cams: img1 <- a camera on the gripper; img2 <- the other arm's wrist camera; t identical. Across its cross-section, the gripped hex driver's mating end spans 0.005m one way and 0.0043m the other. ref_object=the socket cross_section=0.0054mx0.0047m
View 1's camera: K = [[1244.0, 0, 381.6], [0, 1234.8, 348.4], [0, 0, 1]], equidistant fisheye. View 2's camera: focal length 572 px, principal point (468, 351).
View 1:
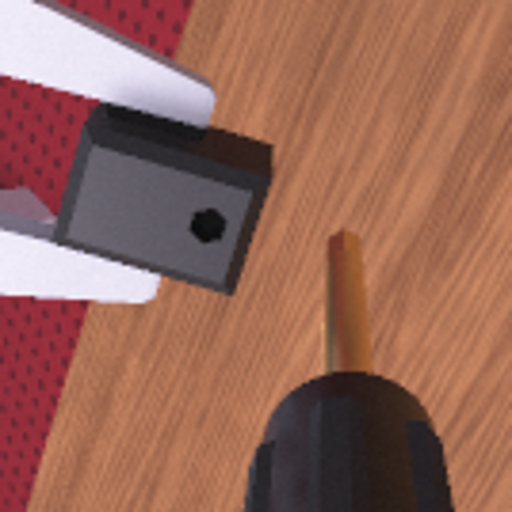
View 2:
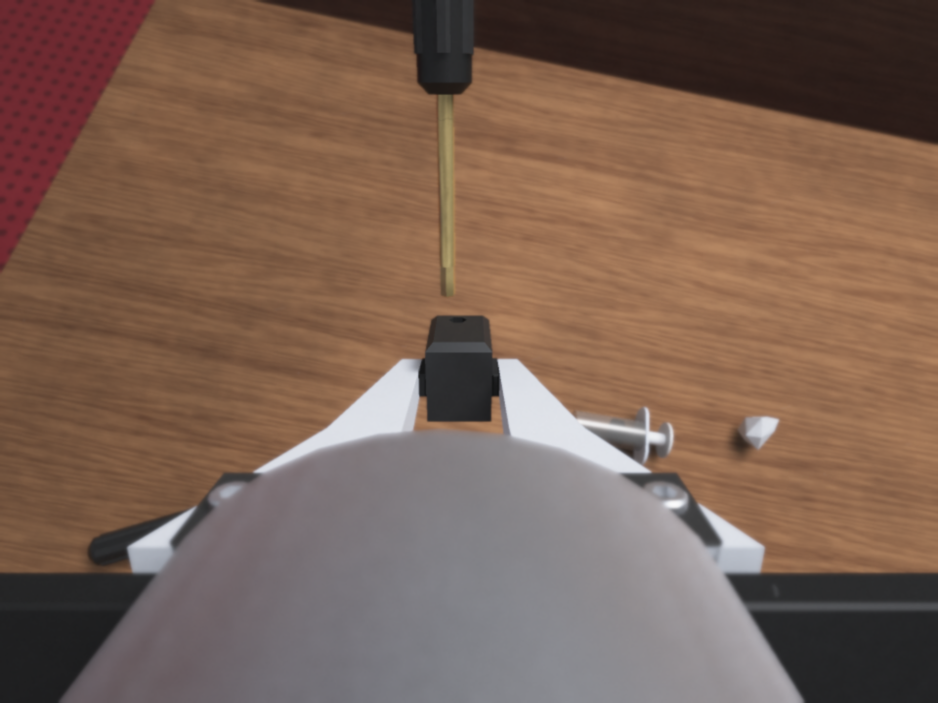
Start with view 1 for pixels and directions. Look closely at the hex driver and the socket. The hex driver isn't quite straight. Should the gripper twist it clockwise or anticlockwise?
clockwise
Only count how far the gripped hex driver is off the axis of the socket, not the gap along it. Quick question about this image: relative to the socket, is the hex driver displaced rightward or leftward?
It's displaced rightward.
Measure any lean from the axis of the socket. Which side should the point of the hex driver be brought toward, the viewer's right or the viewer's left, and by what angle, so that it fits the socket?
The viewer's left, 2°
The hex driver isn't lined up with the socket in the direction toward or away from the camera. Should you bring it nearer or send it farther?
Nearer
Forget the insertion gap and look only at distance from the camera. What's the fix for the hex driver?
Move it toward the camera.
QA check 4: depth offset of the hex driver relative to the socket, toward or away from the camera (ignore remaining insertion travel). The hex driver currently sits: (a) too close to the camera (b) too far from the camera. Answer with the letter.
b
